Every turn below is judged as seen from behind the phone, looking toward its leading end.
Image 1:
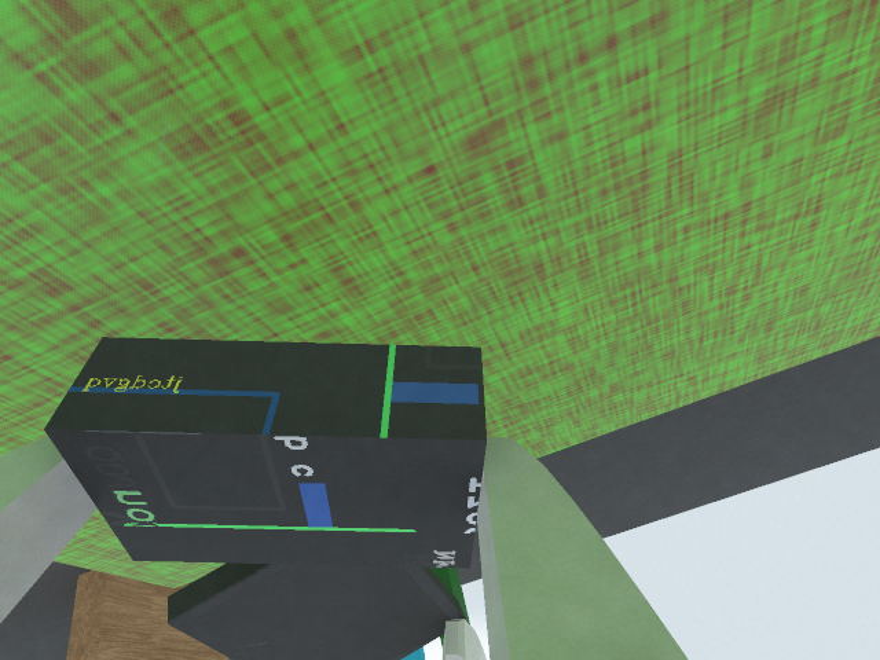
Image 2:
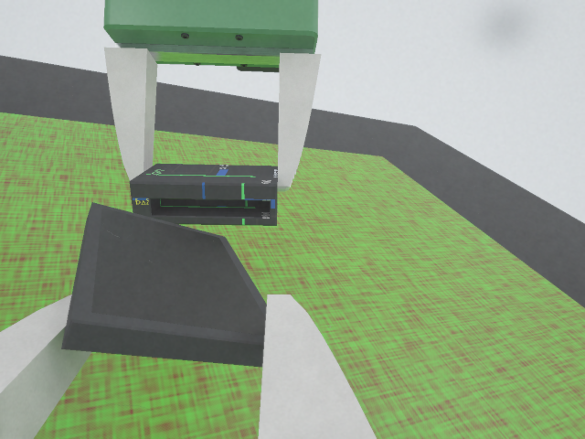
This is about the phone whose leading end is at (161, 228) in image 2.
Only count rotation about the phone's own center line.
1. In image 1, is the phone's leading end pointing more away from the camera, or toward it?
toward
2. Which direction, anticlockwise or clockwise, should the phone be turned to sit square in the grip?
anticlockwise
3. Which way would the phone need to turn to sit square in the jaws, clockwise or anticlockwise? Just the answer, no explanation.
anticlockwise
